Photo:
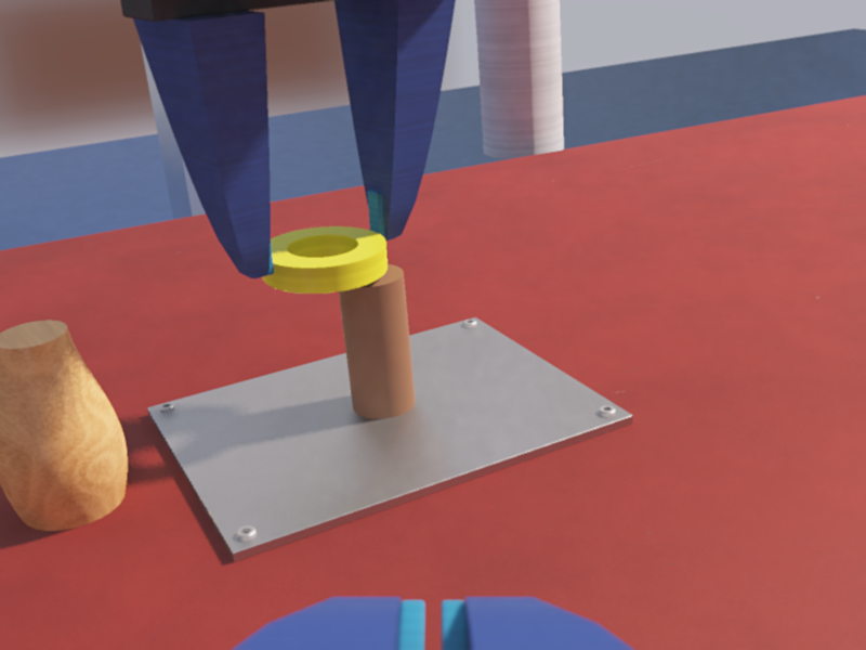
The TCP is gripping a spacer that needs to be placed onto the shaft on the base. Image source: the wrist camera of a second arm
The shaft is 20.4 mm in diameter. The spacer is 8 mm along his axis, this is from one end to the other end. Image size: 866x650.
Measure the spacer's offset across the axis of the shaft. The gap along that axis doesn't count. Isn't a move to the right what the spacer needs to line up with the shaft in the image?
Yes

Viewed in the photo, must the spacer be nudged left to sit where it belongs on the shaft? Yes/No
No

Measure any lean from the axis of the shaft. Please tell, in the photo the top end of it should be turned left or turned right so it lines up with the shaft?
left
